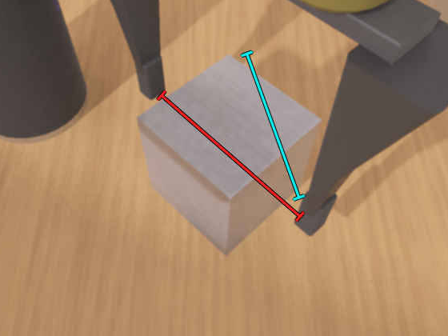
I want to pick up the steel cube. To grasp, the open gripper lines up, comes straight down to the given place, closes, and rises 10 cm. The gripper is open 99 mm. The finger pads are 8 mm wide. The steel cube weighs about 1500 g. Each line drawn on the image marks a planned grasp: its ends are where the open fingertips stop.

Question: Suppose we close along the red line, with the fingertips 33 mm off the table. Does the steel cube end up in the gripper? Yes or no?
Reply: Yes
